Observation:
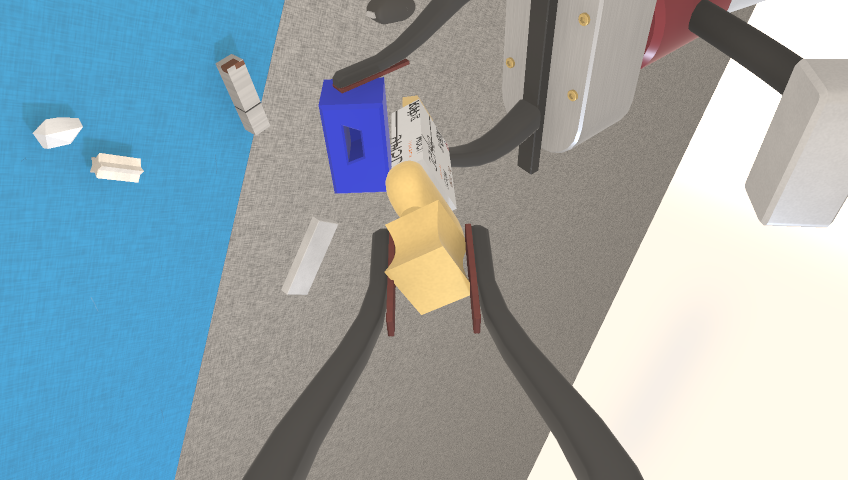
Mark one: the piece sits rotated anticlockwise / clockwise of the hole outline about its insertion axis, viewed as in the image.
anticlockwise

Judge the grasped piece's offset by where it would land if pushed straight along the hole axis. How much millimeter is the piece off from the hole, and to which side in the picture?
21.2 mm to the right

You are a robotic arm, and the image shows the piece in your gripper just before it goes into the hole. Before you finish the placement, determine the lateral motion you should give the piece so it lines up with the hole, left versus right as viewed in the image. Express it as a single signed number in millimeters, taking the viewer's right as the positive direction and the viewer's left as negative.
-21.2 mm

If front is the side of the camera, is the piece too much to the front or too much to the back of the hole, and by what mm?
Too much to the front, 16.2 mm.

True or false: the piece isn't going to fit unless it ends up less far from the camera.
False

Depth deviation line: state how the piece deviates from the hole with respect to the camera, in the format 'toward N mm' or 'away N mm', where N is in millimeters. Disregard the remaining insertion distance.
toward 16.2 mm

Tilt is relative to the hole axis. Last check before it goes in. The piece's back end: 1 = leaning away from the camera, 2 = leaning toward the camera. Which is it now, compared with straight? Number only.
2
